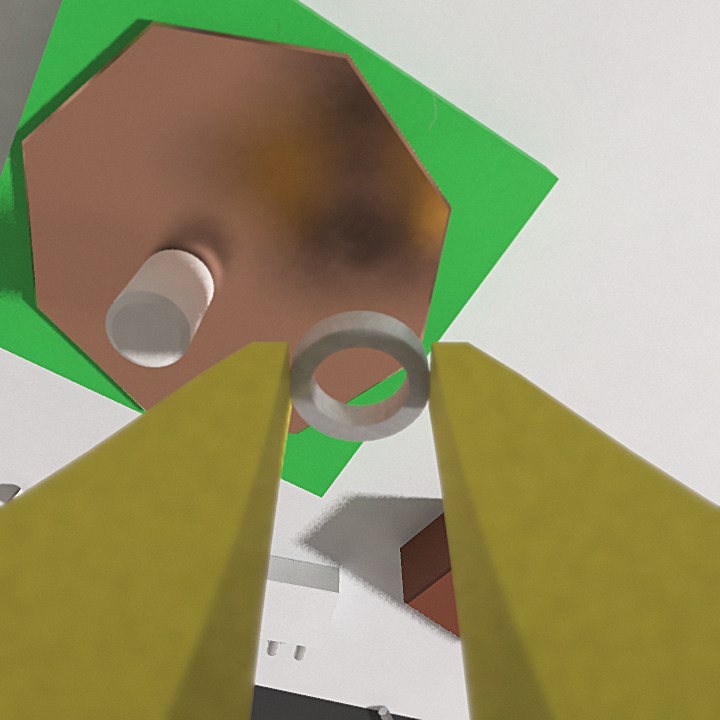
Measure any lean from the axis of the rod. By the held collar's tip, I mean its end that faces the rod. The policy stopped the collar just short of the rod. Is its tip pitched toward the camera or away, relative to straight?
Its tip is pitched toward the camera.
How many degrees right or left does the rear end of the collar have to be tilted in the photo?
2° left.
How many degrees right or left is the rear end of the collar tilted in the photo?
2° right.
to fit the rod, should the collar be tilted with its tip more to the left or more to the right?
right
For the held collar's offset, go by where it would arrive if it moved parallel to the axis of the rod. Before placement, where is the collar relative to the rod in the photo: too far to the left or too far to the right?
It's too far to the right.
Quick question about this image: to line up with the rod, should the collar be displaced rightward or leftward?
It should be displaced leftward.
